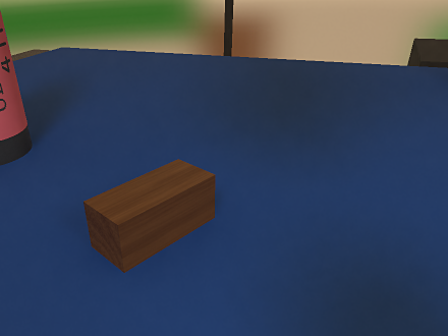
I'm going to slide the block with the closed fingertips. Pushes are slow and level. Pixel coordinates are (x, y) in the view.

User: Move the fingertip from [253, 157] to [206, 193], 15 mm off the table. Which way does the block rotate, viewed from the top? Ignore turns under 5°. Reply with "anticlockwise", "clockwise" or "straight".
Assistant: clockwise
